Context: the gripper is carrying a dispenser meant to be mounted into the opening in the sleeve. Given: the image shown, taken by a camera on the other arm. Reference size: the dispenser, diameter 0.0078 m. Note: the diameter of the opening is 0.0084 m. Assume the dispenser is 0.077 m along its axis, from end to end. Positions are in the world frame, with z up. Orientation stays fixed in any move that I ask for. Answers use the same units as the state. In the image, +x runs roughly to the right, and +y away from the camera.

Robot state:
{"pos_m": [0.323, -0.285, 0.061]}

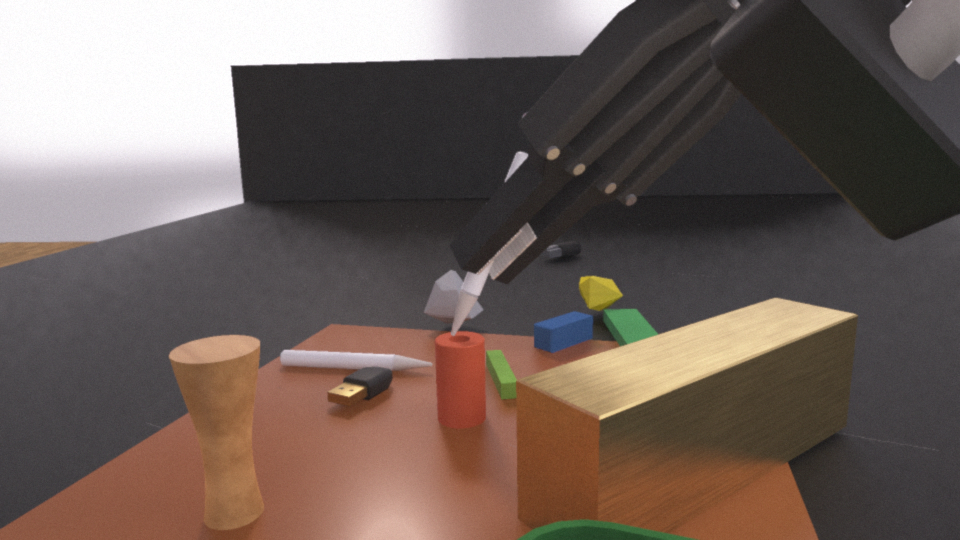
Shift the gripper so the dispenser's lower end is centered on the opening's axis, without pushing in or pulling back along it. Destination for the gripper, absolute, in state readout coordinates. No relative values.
[0.326, -0.288, 0.061]
